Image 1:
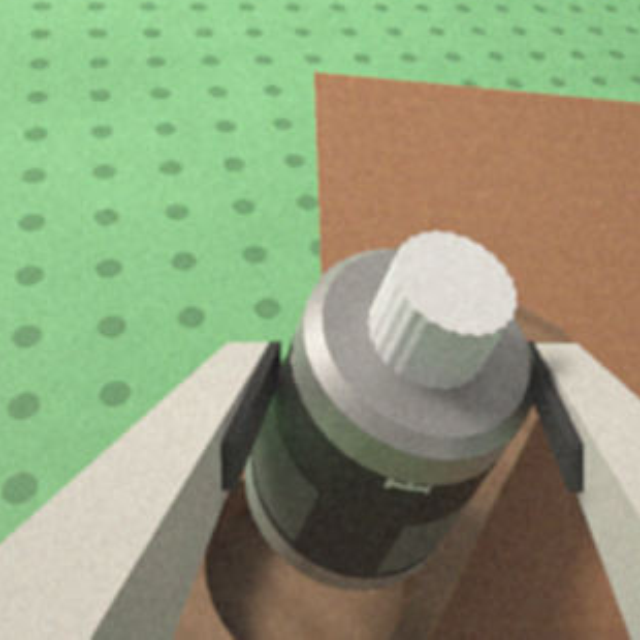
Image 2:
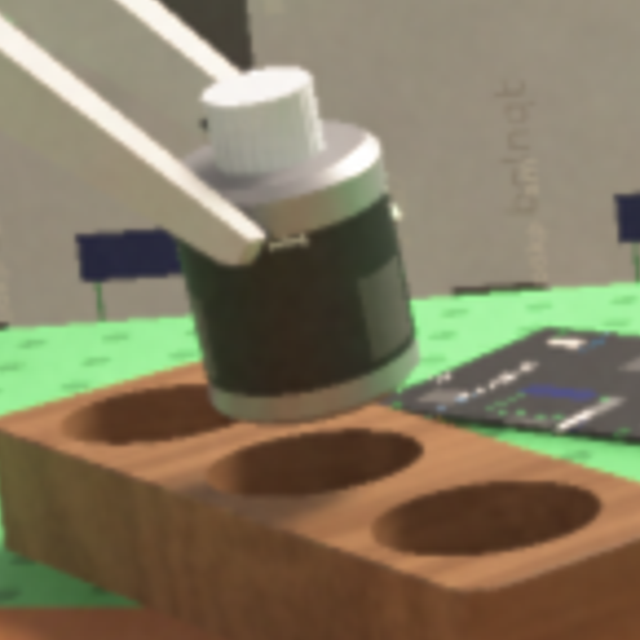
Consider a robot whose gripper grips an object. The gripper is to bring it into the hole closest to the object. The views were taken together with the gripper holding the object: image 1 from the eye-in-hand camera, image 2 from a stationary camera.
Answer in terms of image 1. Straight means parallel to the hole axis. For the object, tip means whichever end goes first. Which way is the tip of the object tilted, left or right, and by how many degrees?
Left, 8 degrees
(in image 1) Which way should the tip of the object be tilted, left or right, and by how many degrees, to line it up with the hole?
Right, 8 degrees
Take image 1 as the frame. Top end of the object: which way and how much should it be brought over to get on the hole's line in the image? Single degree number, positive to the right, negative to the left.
-8°
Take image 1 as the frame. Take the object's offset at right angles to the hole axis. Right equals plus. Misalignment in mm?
2.9 mm
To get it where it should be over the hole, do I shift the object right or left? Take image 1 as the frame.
left
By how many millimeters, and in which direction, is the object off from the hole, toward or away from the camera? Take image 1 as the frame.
4.9 mm away from the camera
